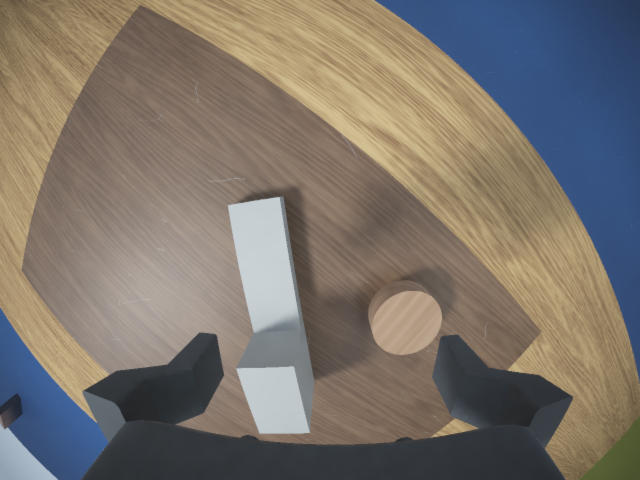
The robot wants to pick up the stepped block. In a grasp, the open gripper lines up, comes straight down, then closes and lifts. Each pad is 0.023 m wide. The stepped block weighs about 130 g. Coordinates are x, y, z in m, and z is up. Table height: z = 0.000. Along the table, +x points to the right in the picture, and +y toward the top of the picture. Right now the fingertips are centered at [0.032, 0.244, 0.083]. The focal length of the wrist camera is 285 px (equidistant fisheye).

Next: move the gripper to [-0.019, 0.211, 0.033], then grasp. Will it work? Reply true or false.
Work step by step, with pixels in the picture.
Open fingertips: [184, 347] and [323, 358]
Their height above the table: 0.033 m
Way in: clear.
The fingers overlap it by 0.024 m from their tips.
Width at the pads: 0.033 m
Once gripped, the pads press on it head-on.
Weight: about 130 g
Center of mass: [277, 347], 0.002 m horizontally from the middle of where it's gripped
The pads can hold that.
Answer: true
